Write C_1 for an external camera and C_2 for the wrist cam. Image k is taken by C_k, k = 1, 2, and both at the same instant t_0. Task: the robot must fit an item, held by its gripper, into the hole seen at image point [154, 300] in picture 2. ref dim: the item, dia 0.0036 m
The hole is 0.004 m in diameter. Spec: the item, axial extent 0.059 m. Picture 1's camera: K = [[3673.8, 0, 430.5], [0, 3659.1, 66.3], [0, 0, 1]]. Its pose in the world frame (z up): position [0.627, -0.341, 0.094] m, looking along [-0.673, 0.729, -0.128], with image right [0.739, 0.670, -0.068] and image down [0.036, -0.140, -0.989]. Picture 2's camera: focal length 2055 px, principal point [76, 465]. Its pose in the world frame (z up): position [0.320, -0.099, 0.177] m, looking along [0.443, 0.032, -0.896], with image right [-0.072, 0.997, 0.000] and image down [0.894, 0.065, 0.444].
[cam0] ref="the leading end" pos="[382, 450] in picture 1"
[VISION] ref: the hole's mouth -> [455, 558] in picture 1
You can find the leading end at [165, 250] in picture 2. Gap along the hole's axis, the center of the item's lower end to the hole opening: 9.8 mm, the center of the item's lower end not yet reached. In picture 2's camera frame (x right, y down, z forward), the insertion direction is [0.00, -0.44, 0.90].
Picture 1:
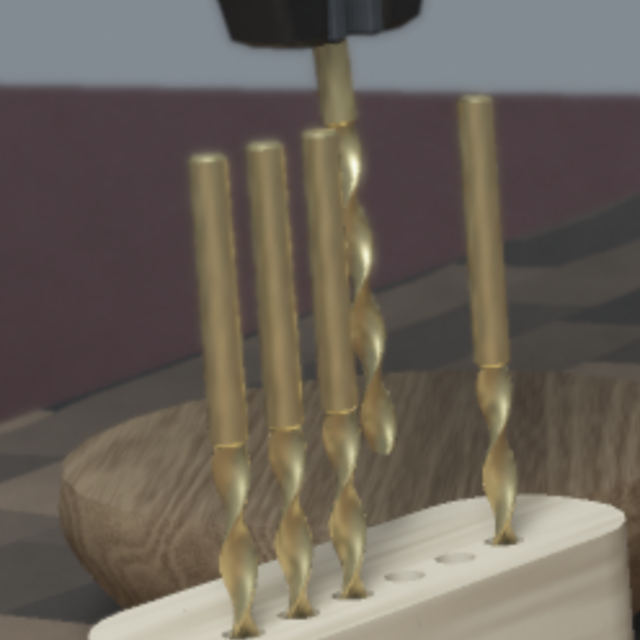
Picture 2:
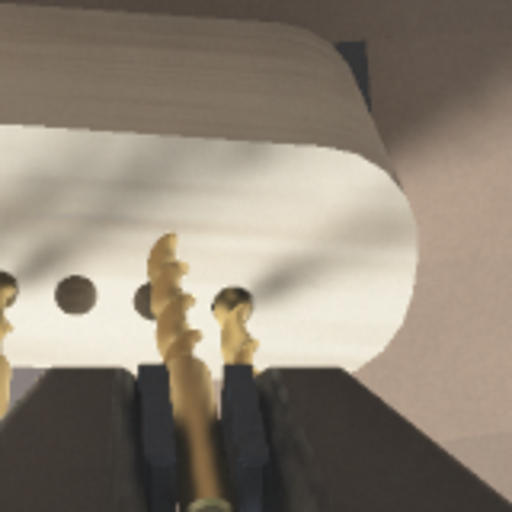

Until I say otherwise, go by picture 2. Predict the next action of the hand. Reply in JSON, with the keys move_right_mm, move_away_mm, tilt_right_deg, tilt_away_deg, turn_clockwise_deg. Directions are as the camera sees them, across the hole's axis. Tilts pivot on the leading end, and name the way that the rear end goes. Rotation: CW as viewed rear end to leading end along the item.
{"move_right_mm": -1.4, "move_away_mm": 8.5, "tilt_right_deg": -1, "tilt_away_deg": 4, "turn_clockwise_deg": 0}
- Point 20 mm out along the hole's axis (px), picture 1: [441, 357]
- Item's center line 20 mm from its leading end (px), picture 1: [356, 251]
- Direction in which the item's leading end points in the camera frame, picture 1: [0.13, 0.99, 0.08]
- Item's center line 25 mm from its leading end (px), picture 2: [180, 343]
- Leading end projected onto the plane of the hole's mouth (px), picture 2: [161, 212]
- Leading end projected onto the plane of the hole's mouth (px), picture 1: [389, 547]
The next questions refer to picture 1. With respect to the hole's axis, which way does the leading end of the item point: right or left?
Right
